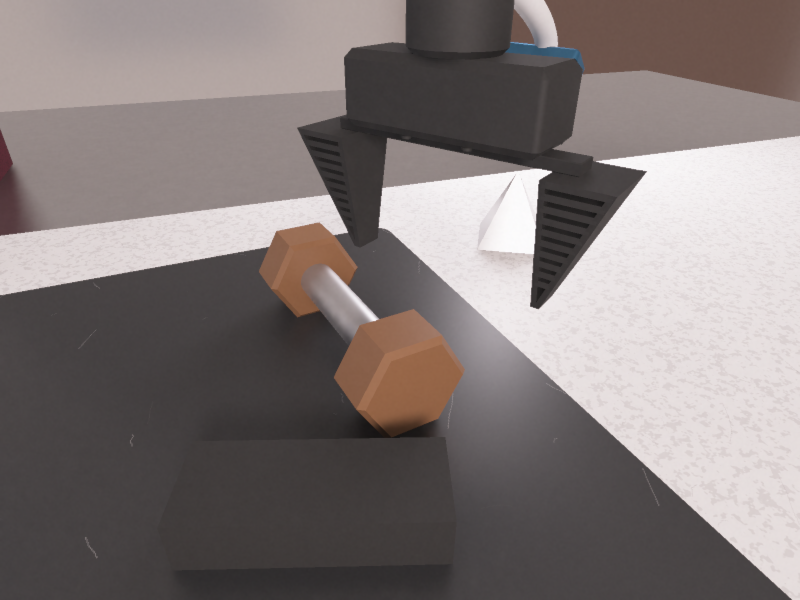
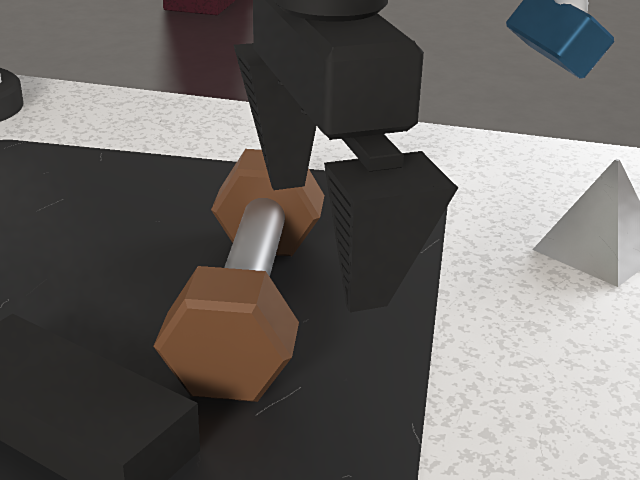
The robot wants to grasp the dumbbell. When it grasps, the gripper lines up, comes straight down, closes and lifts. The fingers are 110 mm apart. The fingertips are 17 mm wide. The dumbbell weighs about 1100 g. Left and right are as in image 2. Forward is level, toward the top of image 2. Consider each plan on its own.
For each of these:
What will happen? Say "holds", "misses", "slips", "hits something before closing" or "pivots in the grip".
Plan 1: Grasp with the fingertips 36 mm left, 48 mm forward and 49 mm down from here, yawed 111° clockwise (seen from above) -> holds
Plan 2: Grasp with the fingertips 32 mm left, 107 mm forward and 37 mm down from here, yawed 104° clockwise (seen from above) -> slips
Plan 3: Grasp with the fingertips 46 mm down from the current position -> hits something before closing
